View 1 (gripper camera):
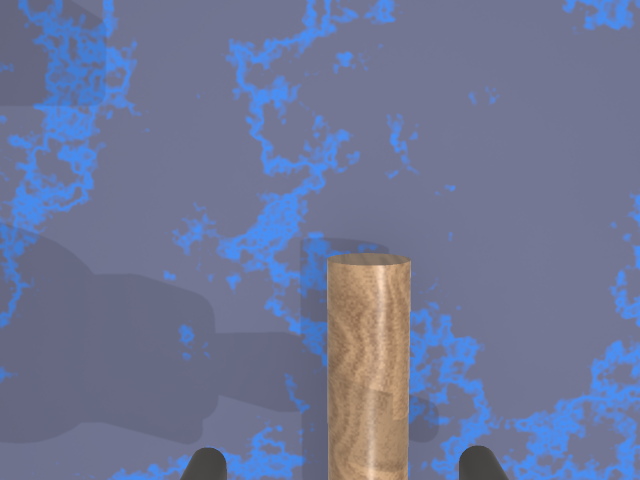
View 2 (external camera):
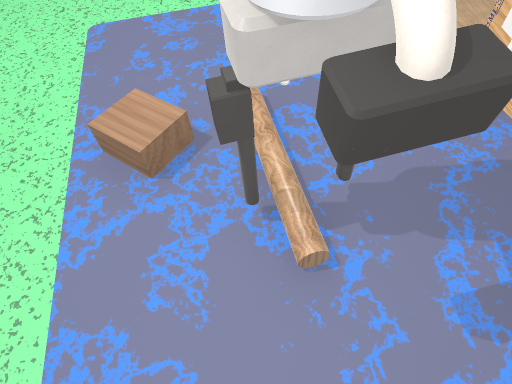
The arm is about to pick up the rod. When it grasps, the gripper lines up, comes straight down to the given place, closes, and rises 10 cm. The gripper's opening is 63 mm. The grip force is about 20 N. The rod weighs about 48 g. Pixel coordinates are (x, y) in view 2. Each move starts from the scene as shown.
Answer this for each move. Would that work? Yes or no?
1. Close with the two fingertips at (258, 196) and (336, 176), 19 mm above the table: No
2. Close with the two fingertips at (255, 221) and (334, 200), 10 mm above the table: Yes
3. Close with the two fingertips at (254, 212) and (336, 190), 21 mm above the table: No
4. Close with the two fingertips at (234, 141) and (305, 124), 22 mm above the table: No
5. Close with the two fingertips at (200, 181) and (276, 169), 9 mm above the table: No
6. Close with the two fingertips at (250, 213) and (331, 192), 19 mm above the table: No
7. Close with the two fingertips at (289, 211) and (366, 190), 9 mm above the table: No
